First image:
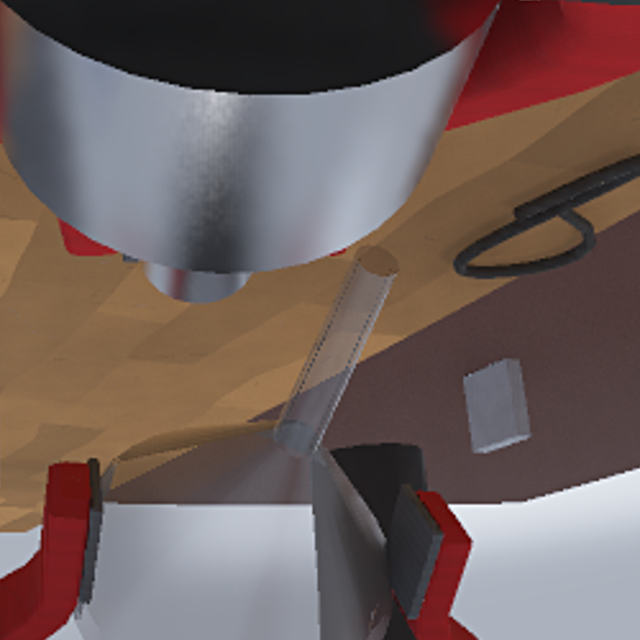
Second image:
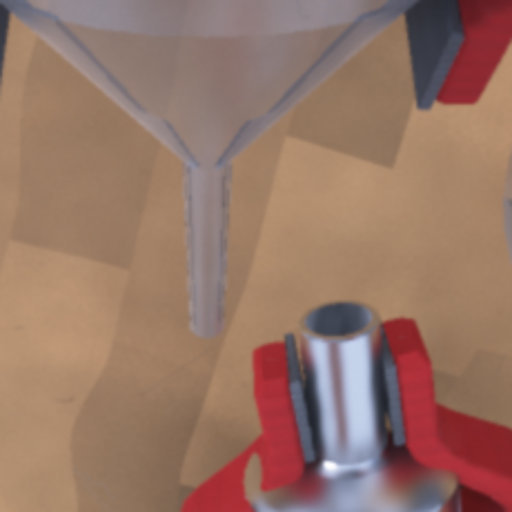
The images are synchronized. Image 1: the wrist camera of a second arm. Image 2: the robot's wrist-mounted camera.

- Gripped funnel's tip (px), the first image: (377, 260)
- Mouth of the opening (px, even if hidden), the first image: (197, 252)
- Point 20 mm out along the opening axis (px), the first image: (189, 323)
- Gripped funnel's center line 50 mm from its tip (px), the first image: (271, 489)
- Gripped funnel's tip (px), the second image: (206, 325)
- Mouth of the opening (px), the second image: (338, 319)
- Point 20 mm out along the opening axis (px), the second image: (327, 210)
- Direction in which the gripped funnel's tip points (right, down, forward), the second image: [0.00, 0.77, 0.63]
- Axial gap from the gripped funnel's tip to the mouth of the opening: 1.6 mm
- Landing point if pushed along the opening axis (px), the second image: (208, 333)
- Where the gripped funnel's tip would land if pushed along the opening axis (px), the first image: (380, 253)

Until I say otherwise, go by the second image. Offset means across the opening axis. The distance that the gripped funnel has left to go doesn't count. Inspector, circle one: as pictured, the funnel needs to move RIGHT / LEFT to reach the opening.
Right

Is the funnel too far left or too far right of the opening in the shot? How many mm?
Left, 22.2 mm

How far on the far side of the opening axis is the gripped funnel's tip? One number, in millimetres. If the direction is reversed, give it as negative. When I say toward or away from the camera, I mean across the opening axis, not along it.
1.2

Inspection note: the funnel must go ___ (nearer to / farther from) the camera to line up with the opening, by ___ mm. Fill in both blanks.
Nearer to, 1.2 mm

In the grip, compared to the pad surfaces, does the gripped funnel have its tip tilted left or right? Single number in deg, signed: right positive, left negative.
0

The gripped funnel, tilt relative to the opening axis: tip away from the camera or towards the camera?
Away
